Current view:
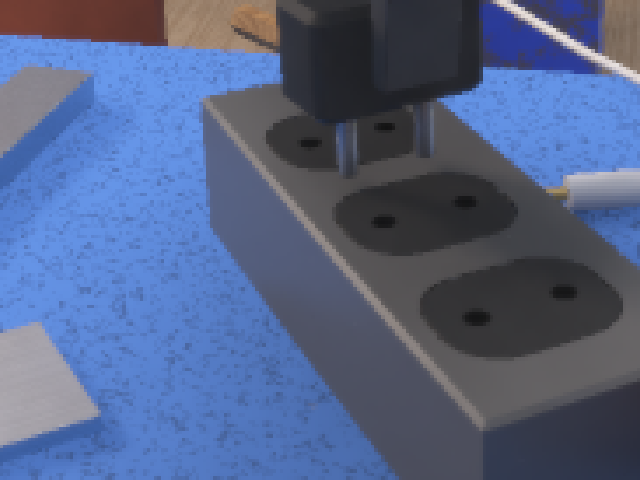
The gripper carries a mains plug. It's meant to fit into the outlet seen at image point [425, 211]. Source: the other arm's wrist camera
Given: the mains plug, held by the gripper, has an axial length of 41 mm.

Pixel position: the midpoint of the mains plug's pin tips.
(387, 164)
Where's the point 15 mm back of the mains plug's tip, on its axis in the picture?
(383, 101)
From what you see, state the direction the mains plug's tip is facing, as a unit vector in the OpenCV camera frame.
[0.00, 0.95, 0.32]
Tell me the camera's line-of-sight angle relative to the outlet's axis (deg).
61°
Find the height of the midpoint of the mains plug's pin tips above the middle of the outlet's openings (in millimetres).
2.2 mm
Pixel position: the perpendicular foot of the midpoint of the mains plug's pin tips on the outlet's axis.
(425, 202)
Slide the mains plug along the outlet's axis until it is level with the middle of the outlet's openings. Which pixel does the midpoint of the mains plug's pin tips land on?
(387, 173)
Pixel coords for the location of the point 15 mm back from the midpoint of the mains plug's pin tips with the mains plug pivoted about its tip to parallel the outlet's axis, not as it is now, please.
(386, 103)
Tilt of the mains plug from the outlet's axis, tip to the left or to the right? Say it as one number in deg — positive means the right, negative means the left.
+2
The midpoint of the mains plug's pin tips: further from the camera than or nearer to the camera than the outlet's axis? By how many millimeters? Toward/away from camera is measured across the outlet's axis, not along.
Further, 17.4 mm
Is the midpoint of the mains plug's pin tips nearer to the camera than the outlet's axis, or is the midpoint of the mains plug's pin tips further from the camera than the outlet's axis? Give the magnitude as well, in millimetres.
Further, 17.4 mm
